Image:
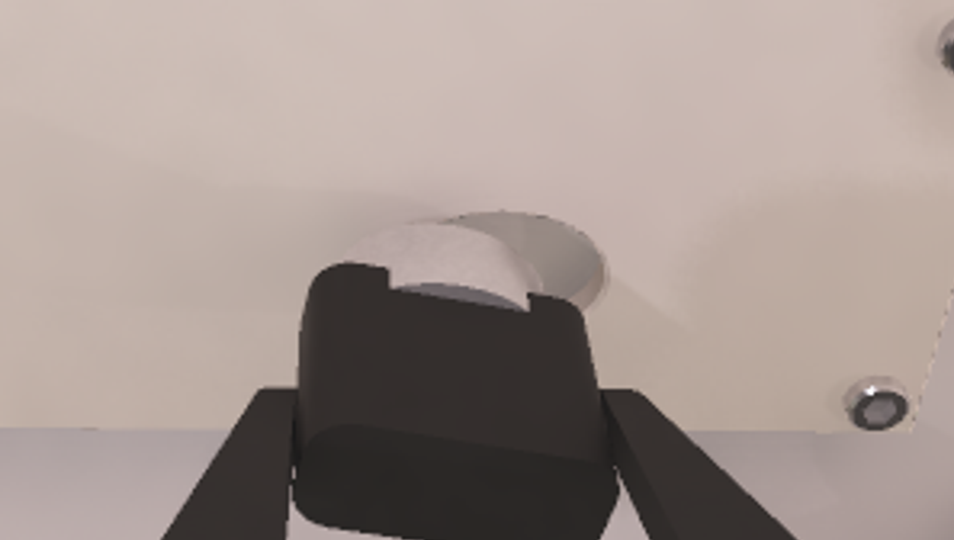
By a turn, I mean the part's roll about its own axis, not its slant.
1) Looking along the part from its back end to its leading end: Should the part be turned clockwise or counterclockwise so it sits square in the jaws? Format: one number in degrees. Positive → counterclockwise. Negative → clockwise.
12
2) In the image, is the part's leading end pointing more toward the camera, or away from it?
Away
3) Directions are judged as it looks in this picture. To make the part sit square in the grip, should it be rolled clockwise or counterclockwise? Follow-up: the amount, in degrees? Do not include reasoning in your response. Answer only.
Counterclockwise, 12°
